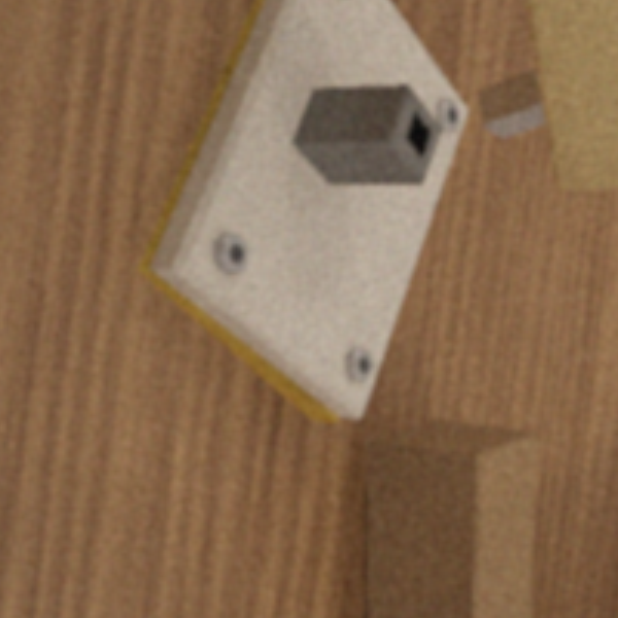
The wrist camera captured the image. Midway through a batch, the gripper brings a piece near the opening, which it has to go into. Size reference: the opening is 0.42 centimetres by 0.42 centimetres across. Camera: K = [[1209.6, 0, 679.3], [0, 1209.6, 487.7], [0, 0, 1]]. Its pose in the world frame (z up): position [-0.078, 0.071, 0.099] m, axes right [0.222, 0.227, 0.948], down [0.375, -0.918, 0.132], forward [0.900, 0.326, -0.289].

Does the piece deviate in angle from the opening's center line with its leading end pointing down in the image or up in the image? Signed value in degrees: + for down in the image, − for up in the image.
16
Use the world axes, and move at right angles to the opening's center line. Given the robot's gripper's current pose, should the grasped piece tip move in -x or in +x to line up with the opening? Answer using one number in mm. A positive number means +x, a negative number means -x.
16.8
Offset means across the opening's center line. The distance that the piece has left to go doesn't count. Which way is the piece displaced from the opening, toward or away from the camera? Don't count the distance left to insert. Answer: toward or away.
toward
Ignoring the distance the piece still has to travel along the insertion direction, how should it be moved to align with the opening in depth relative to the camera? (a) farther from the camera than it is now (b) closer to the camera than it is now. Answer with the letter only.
a
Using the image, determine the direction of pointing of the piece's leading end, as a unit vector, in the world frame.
[0.21, -0.27, -0.94]
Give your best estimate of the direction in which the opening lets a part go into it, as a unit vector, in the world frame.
[0.10, 0.00, -0.99]
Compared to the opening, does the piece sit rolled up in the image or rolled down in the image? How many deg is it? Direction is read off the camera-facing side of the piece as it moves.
Hard to tell from this view: somewhere between 15° down and 51° down. A closer look or another angle would help.
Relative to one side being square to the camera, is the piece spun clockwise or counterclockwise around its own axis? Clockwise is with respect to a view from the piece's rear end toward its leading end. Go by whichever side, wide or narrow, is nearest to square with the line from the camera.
clockwise
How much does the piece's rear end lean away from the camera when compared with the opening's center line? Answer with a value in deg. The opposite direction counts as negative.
5
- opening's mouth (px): [418, 135]
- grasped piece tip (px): [489, 115]
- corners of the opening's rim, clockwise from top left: [415, 109], [432, 131], [422, 159], [404, 138]
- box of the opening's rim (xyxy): [404, 109, 432, 159]
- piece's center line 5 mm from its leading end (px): [533, 98]
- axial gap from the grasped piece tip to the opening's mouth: 22.5 mm
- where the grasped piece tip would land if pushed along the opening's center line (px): [307, 120]
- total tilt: 17°
